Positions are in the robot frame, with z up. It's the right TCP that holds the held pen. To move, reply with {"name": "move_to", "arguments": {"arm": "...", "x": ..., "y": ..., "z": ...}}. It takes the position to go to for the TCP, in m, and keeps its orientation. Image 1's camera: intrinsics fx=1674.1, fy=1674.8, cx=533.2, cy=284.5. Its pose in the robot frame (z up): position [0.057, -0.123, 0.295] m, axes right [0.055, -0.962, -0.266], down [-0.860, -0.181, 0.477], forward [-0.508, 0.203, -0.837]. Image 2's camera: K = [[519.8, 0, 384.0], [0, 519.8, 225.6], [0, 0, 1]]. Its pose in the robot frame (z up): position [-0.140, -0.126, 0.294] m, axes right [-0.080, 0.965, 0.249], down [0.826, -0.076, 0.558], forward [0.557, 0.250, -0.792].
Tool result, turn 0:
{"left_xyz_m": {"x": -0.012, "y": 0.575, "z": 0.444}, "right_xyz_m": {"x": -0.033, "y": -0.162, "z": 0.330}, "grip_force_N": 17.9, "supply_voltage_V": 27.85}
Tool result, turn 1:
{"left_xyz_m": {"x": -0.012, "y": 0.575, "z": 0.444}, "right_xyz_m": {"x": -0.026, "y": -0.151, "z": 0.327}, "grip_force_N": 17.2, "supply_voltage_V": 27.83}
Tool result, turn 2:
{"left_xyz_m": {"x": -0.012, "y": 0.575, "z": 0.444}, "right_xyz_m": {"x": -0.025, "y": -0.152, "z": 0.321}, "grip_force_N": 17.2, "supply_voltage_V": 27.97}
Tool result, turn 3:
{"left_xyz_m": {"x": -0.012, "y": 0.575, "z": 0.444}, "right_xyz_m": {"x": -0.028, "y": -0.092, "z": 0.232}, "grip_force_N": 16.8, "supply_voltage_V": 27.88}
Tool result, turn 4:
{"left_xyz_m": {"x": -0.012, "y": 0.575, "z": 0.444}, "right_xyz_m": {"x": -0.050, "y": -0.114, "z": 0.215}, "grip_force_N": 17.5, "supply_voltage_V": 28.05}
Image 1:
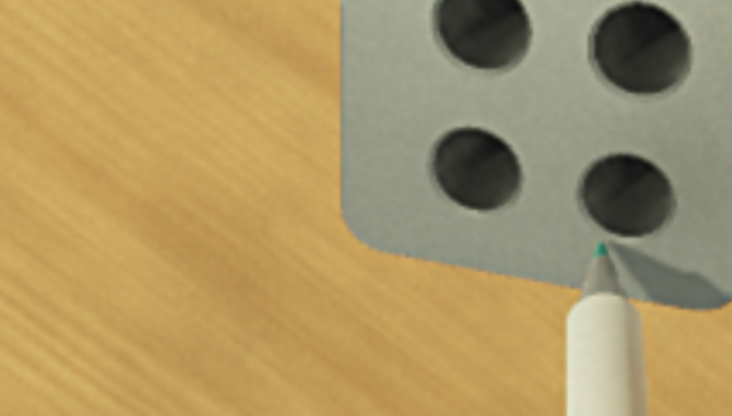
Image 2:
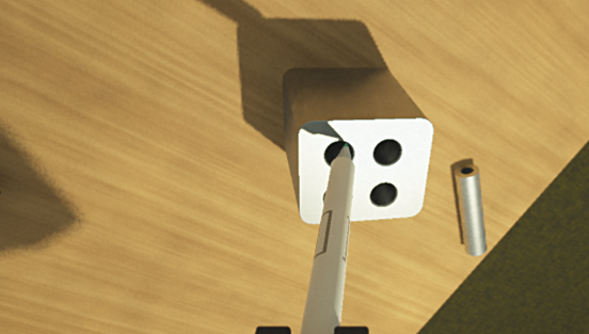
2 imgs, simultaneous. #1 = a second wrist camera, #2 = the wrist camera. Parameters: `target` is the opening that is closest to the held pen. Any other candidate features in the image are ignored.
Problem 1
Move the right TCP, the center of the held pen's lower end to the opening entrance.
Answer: {"name": "move_to", "arguments": {"arm": "right", "x": -0.044, "y": -0.116, "z": 0.212}}
